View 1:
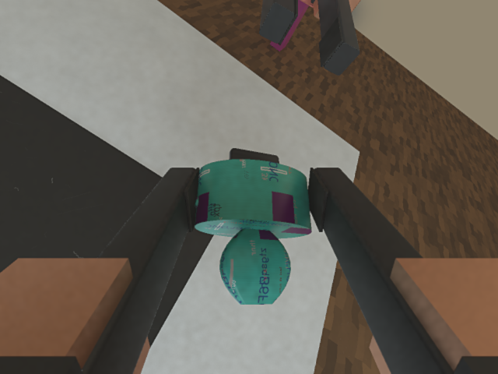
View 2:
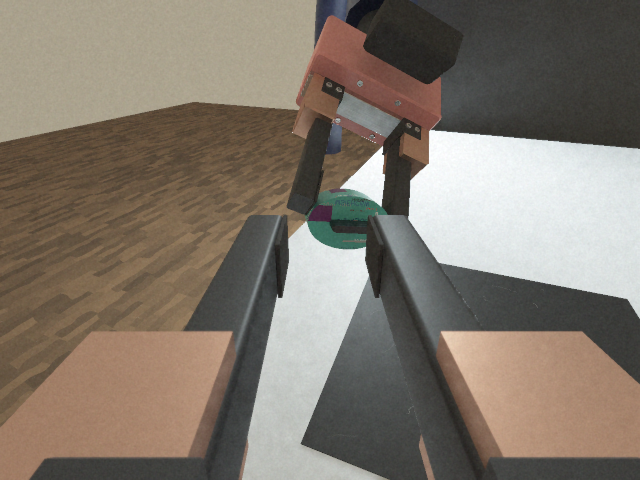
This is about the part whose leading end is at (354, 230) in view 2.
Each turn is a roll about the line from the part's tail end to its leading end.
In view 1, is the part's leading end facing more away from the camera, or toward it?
away

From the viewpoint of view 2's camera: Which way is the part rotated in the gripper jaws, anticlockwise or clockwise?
anticlockwise

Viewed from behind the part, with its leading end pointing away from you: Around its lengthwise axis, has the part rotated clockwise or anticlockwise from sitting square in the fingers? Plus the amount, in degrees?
19° clockwise

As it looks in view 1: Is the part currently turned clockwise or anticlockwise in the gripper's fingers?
clockwise

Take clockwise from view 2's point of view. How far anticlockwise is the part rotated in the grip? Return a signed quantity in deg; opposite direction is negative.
19
